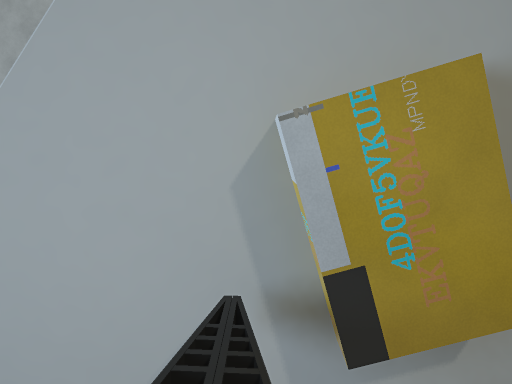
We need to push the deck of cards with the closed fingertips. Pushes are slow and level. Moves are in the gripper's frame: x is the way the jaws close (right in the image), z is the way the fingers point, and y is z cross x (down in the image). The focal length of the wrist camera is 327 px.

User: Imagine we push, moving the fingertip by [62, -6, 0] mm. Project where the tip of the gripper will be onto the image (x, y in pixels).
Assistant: [393, 305]

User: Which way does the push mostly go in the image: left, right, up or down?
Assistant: right

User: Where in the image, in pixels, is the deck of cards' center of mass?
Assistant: [399, 216]

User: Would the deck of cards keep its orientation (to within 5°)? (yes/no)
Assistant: no
